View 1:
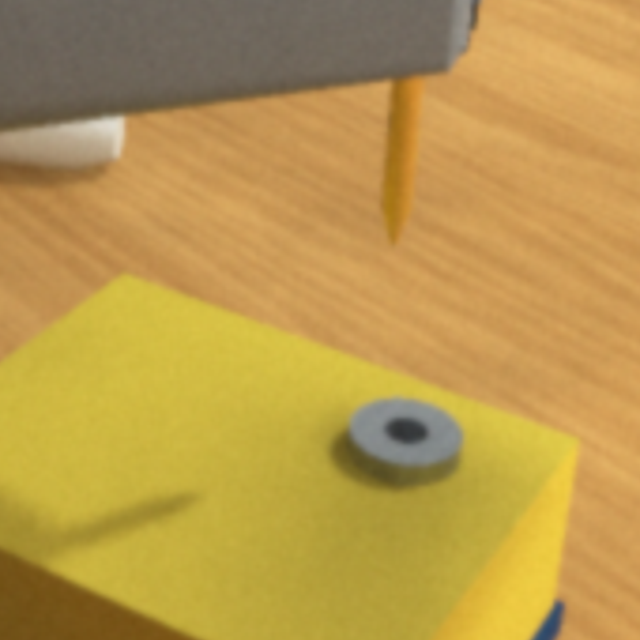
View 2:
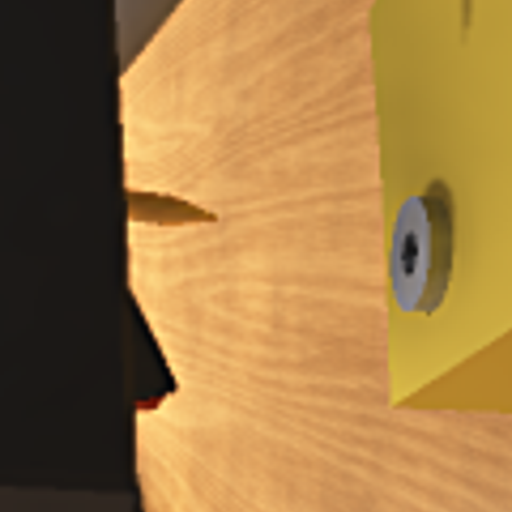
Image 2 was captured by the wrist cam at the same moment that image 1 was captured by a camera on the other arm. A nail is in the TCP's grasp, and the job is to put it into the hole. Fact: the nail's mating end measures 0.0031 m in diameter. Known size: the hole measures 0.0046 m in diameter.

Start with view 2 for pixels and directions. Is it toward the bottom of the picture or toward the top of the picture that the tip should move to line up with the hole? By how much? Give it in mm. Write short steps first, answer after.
Tip at [217, 218], hole at [409, 253]
Gap along the axis ≈ 21.2 mm
Pushed straight in, it lands at [419, 233]
Its miss has a component of 21.0 px toward the top of the picture
Scale that way ≈ 9.85 px/mm
Offset = 21.0 / 9.85 = 2.1 mm
Answer: 2.1 mm down
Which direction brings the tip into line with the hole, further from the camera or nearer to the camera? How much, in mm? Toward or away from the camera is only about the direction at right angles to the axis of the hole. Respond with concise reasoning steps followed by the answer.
View 2: tip at [217, 218], hole at [409, 253]
View 1: tip at [393, 245], hole at [406, 430]
Let g be the gap along the axis, d the offset away from view 2's camera, and s the offset downward in view 2
s ≈ -2.1 mm
In view 2 it looks 19.1 mm out along the axis: 0.94 g + 0.34 d = 19.1
In view 1 it looks -3.4 mm across the axis (right is positive): 0.74 d + 0.67 s = -3.4
Solving: g = 21.3 mm, d = -2.7 mm
Answer: 2.7 mm further
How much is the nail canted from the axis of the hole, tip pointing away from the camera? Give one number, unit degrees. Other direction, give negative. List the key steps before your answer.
If it were straight, the nail would be seen about 78° from end-on
It's seen about 81° from end-on
Its back end leans 81 - 78 = 3° further from the camera, so its tip points nearer to the camera
Answer: -3
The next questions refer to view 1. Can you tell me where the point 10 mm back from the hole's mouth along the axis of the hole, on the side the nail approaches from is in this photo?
[415, 347]
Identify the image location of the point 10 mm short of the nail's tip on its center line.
[400, 160]
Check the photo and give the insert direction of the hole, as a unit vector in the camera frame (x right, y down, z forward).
[-0.07, 0.93, 0.37]
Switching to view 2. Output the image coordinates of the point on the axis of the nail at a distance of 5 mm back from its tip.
[168, 210]
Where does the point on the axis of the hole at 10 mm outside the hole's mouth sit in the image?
[318, 246]
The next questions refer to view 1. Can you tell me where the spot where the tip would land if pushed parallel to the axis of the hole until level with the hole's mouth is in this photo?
[373, 425]
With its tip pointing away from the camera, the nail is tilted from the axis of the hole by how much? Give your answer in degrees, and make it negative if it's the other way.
6
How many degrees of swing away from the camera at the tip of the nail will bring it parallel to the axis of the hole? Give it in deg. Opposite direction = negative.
-6
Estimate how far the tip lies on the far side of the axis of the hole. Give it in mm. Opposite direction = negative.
0.2
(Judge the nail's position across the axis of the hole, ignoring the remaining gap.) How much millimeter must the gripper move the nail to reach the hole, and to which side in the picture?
3.4 mm to the right
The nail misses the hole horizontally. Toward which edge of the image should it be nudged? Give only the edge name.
right
